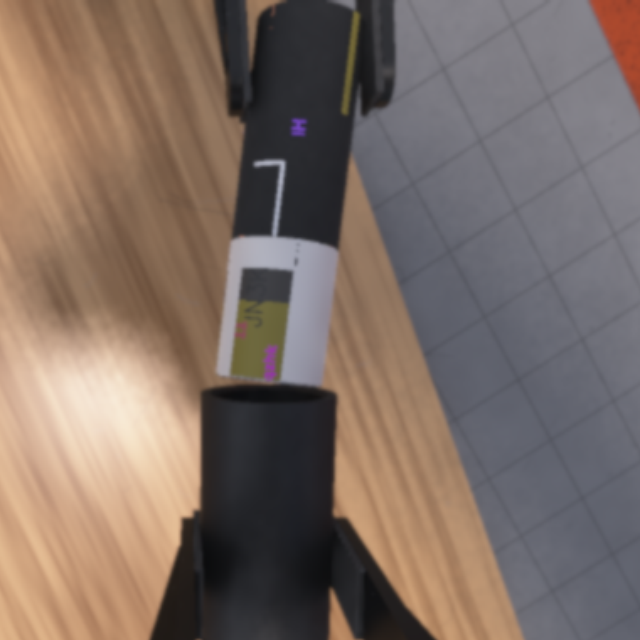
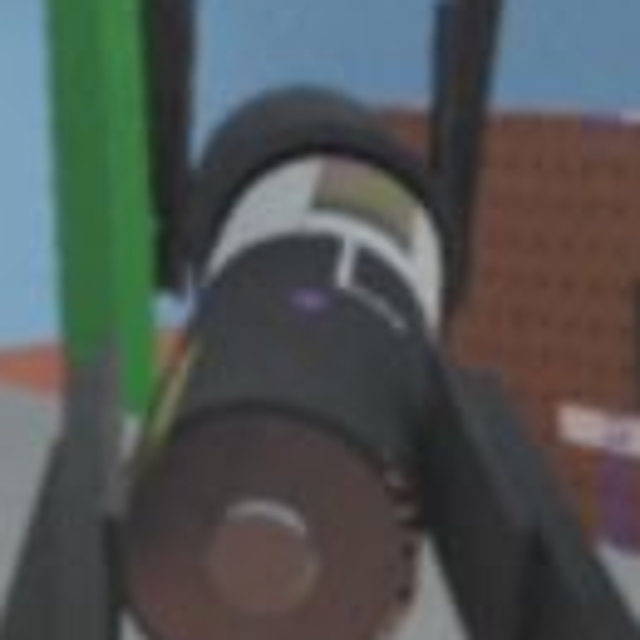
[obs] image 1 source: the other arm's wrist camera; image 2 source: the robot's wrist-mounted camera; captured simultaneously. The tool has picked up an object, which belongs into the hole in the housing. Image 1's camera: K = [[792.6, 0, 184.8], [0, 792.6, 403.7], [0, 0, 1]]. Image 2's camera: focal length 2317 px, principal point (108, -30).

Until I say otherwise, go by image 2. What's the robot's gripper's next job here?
Tilt the object's back end 7 deg right and 7 deg toward the top of the picture, pivoting on its tip. Then slide it straight in.
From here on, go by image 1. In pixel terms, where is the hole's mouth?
(268, 393)
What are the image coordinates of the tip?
(267, 382)
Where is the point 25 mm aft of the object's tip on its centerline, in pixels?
(283, 255)
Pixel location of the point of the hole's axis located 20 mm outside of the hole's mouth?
(270, 290)
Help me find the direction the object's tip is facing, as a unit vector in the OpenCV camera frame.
[-0.12, 0.99, 0.04]
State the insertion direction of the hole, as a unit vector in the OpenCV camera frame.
[0.00, 0.99, 0.17]
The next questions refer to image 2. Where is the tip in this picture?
(329, 266)
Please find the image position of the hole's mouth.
(327, 261)
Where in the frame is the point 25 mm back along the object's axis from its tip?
(310, 345)
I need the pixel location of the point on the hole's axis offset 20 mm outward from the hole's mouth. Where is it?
(340, 294)
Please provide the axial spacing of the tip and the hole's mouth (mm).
2 mm
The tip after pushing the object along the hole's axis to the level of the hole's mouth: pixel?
(328, 262)
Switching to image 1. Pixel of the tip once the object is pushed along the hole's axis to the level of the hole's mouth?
(267, 393)
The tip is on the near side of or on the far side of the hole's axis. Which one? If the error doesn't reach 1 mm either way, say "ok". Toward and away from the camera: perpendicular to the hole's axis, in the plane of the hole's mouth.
ok
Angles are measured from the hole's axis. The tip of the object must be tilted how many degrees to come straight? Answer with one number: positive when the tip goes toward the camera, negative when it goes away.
-8°
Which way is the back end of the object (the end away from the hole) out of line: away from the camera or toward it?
Away from the camera
